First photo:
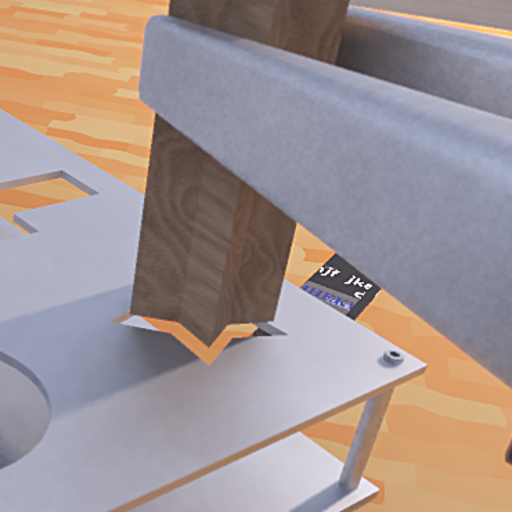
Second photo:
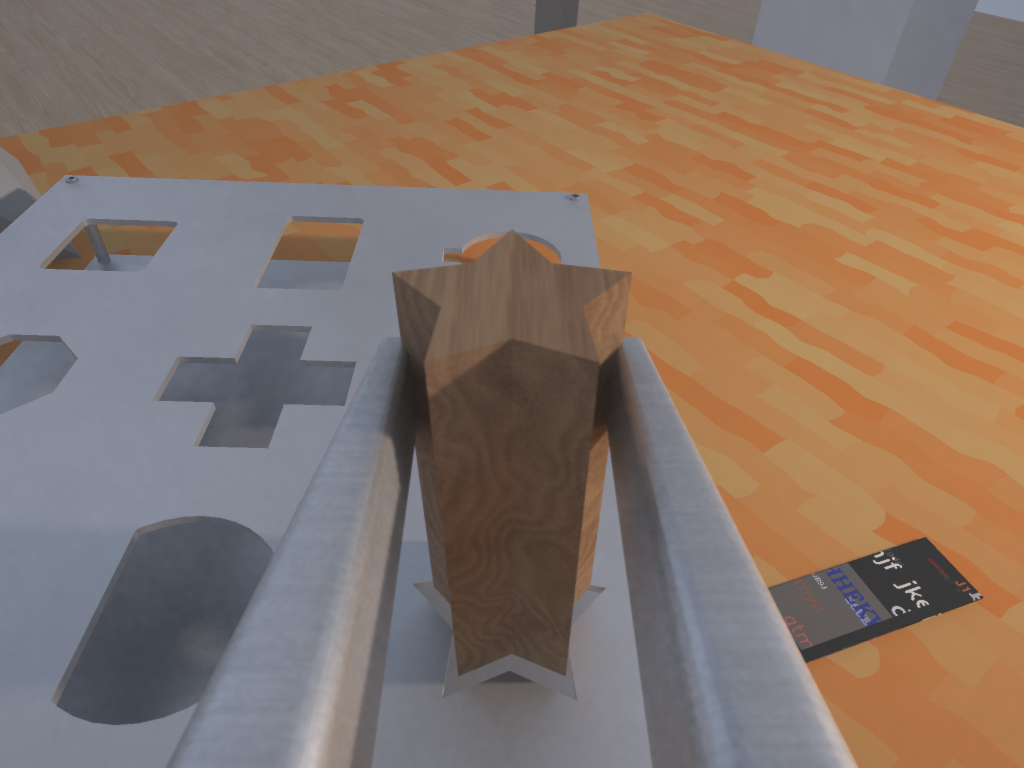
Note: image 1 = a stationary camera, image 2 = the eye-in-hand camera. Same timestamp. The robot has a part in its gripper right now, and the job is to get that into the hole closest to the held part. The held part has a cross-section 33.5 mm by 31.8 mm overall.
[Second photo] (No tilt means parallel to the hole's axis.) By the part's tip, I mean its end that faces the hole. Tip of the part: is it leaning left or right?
Right.

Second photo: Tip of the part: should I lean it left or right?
Left.
